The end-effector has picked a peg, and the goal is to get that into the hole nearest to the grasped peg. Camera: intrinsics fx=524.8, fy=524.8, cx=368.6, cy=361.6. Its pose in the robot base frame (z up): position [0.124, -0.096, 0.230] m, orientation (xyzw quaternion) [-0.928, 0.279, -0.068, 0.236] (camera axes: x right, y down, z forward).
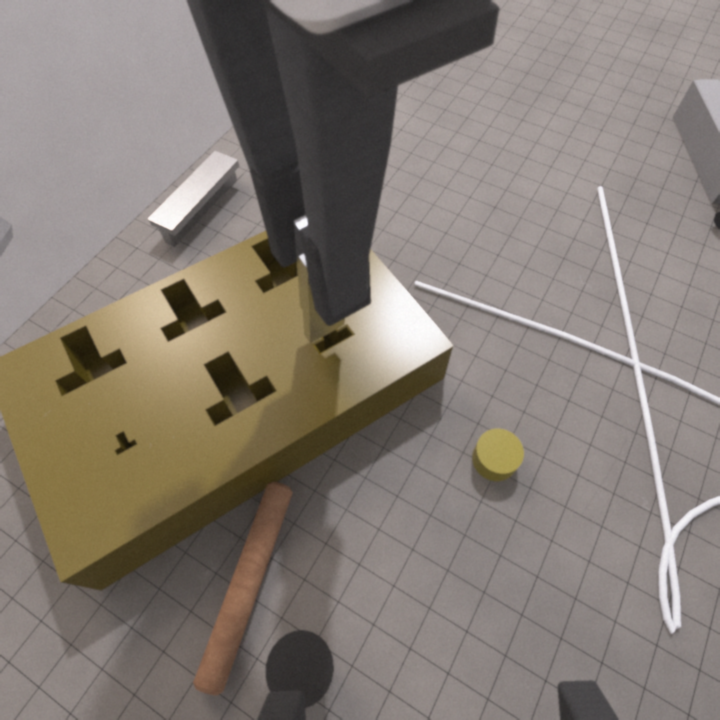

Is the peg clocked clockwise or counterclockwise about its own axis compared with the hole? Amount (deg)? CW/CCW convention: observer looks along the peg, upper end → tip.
0°
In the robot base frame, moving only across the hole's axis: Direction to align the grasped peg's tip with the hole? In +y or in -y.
+y
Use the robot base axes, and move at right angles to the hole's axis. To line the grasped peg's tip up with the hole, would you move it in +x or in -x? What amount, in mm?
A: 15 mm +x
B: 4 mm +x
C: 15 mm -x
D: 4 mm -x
B
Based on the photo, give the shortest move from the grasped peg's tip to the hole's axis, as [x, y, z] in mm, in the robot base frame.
[4.4, 1.5, 0.0]
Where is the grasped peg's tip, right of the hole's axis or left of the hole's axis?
Left
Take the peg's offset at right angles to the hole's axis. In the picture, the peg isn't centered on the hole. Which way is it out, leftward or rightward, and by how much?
Leftward, 3 mm
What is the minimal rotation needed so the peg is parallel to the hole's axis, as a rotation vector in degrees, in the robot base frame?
[-11, 0, 0]
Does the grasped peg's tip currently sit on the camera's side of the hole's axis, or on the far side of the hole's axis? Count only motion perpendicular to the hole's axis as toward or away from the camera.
Camera's side
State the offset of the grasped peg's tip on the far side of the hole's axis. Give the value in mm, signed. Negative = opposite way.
-3
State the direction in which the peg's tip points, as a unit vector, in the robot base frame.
[0.00, 0.18, -0.98]
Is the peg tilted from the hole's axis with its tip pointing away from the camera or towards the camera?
Away
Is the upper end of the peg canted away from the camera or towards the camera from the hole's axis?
Towards
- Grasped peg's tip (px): x=317, y=318
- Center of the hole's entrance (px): x=326, y=329
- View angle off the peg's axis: 24°
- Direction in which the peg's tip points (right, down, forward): [-0.09, 0.33, 0.94]
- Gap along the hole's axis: 15 mm
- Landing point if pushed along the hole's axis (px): x=320, y=336
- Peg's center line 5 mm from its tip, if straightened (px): x=315, y=311
